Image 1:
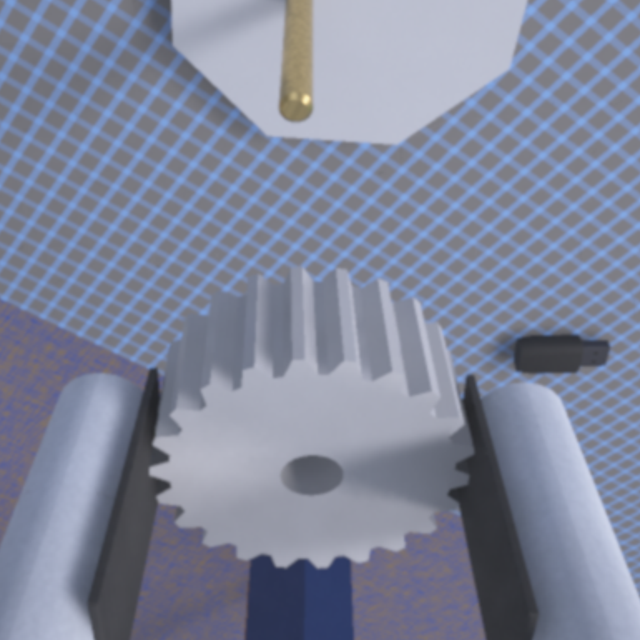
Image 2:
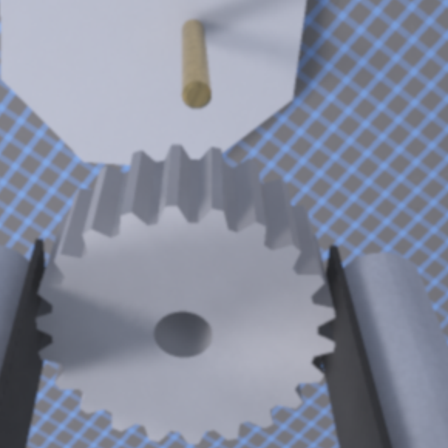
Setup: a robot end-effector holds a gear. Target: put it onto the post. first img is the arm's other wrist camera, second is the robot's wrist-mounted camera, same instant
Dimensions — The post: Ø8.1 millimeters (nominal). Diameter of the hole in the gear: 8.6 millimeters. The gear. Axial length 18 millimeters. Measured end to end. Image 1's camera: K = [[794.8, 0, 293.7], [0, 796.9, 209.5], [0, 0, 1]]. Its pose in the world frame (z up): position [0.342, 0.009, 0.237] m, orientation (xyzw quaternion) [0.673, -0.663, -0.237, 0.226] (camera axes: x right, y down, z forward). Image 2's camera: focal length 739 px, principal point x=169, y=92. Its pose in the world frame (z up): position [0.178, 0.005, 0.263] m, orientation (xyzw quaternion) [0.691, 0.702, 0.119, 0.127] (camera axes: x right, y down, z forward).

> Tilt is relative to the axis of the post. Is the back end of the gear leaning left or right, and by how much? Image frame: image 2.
Left, 2°
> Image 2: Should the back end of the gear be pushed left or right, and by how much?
Right, 2°
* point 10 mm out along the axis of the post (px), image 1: x=294, y=134
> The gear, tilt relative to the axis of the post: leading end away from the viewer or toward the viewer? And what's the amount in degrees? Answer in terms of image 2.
toward, 4°
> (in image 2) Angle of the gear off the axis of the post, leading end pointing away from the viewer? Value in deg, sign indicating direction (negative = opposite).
-4
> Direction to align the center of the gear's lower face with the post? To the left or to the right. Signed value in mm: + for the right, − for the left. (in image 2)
3.3
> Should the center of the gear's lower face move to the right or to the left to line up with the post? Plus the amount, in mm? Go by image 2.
right, 3.3 mm
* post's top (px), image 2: x=196, y=96
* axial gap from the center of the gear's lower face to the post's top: 78.7 mm
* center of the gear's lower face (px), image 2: x=186, y=260
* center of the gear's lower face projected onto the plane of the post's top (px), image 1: x=310, y=111
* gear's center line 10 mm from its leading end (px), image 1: x=310, y=430
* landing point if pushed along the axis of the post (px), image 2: x=184, y=96
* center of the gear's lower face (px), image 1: x=308, y=378
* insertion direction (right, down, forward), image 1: [0.02, -0.62, 0.79]
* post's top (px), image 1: x=295, y=110
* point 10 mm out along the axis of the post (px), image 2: x=197, y=110
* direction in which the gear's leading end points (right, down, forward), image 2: [0.05, -0.40, 0.91]
